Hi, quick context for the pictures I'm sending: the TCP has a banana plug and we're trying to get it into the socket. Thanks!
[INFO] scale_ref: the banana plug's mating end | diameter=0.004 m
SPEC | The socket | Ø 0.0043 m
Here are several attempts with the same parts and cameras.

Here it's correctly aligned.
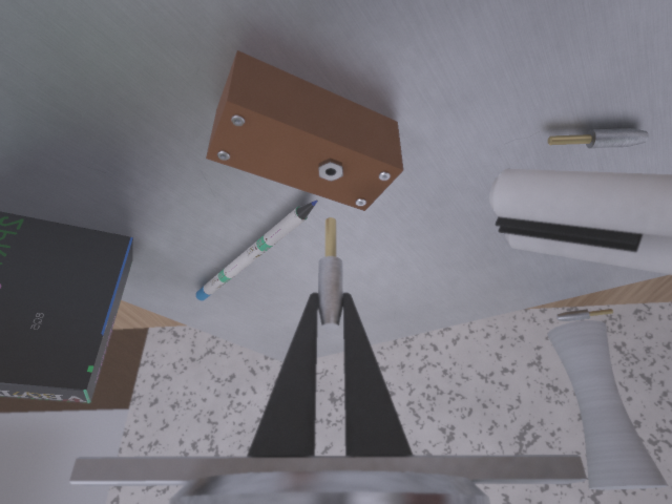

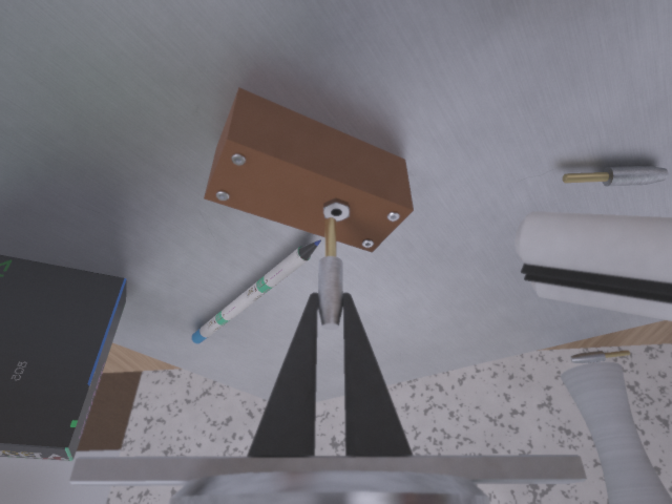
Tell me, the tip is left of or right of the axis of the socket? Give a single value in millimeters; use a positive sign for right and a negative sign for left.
-2.1
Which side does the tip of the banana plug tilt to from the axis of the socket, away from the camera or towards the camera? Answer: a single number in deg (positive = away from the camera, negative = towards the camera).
-5
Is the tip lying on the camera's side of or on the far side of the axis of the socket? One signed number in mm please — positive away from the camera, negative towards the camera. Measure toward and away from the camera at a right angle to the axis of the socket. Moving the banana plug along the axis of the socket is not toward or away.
-0.3
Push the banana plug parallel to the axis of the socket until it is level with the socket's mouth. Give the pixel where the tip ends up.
[330, 211]
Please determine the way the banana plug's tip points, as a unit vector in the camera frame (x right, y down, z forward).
[-0.01, -0.85, 0.53]

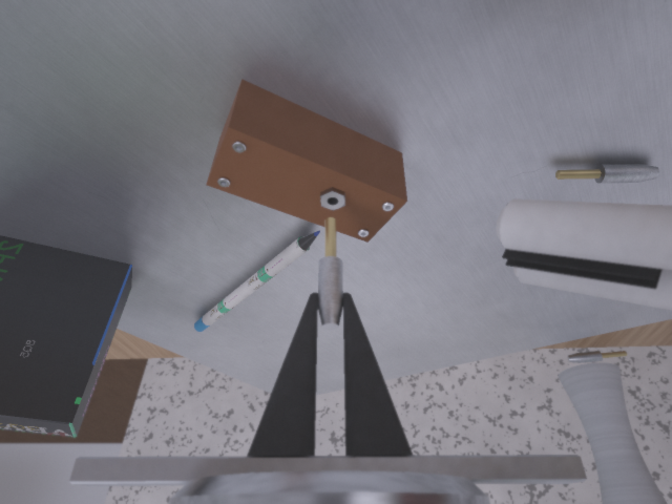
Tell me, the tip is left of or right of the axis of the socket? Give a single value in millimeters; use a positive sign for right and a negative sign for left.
-0.5
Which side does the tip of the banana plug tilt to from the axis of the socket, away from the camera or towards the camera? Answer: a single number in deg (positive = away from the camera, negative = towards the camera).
-5
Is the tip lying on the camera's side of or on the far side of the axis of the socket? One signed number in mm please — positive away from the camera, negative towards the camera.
-2.3
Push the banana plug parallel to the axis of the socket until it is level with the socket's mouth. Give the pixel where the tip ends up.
[331, 196]
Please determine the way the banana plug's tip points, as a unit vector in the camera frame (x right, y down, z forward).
[-0.01, -0.85, 0.53]

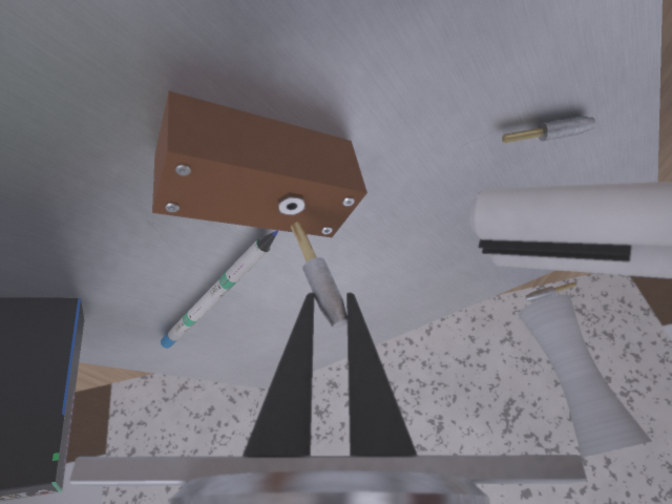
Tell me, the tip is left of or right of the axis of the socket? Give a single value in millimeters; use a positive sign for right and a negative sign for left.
+0.2
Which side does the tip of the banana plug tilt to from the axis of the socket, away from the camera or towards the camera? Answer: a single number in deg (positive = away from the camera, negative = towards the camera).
0
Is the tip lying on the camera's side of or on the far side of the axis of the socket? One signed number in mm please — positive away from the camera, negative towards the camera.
+1.4
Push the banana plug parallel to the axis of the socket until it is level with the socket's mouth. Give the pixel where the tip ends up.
[292, 208]
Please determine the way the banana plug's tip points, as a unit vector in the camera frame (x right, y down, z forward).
[-0.38, -0.78, 0.49]

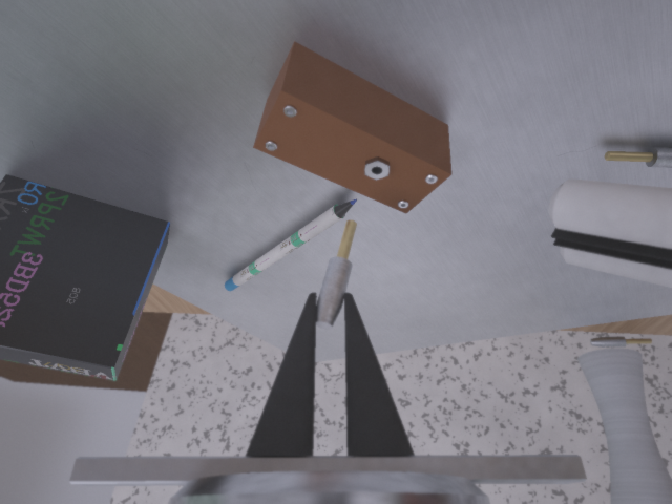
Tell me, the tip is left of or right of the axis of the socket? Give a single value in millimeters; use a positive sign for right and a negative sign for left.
-7.8
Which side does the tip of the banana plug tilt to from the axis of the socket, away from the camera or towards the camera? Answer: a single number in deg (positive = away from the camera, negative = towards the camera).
+1
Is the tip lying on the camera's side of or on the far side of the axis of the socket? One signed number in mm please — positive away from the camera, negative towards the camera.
+3.2
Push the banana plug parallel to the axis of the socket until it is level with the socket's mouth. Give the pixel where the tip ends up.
[356, 175]
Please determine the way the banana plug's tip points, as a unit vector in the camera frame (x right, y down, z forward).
[0.23, -0.81, 0.53]

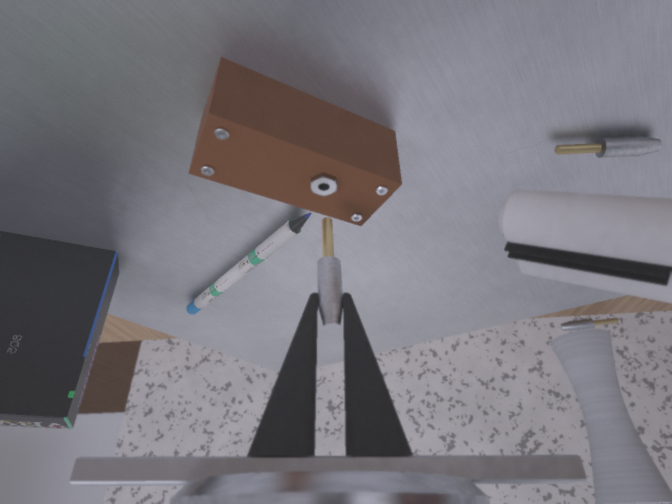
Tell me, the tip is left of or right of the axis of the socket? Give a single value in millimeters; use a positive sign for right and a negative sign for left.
+1.0
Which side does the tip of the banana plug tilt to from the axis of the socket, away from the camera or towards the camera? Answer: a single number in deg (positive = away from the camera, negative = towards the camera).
0
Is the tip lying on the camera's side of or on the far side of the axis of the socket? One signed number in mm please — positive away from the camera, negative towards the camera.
+5.7
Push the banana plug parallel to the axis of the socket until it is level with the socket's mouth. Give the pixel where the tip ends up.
[326, 197]
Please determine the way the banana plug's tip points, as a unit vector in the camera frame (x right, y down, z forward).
[-0.05, -0.84, 0.53]

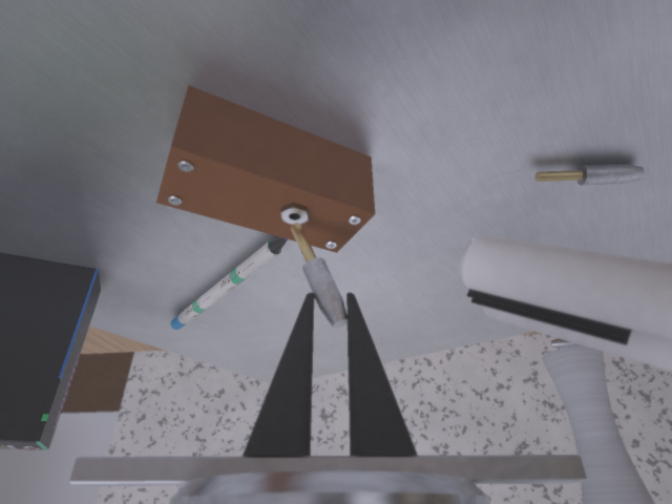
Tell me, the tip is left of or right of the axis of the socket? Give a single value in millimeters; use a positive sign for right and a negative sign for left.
+0.5
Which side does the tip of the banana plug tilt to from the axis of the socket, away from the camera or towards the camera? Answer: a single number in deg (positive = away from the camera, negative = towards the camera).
+3
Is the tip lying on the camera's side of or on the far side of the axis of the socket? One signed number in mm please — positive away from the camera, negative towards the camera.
+2.9
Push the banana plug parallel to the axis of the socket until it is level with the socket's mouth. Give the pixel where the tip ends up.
[295, 221]
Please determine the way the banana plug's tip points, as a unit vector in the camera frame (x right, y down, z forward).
[-0.39, -0.77, 0.50]

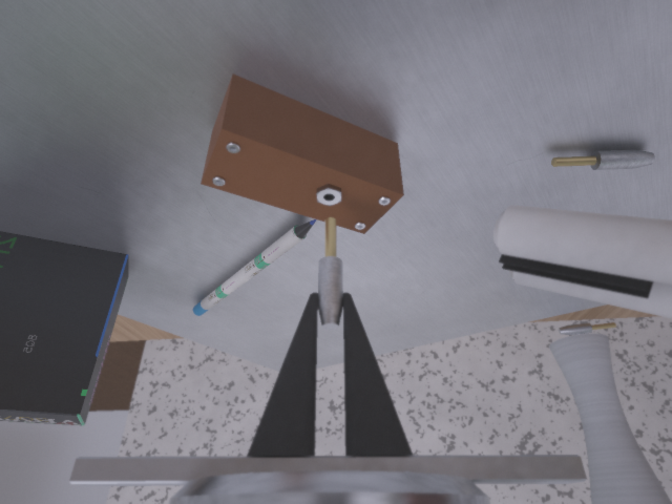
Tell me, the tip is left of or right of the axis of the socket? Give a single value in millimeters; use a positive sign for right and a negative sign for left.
+0.6
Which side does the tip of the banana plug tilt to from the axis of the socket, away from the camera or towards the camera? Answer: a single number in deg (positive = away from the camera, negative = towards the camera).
0
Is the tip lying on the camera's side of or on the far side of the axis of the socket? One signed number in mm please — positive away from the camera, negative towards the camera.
-1.9
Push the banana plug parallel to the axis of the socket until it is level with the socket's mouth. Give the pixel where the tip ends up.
[330, 194]
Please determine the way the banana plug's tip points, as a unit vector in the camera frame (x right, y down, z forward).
[-0.01, -0.85, 0.53]
